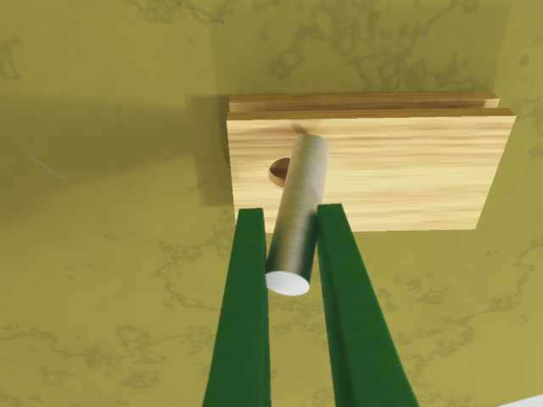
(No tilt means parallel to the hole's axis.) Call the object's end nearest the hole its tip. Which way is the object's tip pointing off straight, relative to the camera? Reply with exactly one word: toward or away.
toward
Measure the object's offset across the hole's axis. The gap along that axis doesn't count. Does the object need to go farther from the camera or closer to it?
Farther from the camera, by 9.8 mm.
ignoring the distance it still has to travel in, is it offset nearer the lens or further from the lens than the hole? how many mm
nearer the lens, 9.8 mm
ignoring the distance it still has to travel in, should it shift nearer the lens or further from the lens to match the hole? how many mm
further from the lens, 9.8 mm
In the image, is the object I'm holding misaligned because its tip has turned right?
Yes
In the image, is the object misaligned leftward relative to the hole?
No
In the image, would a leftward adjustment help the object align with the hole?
Yes
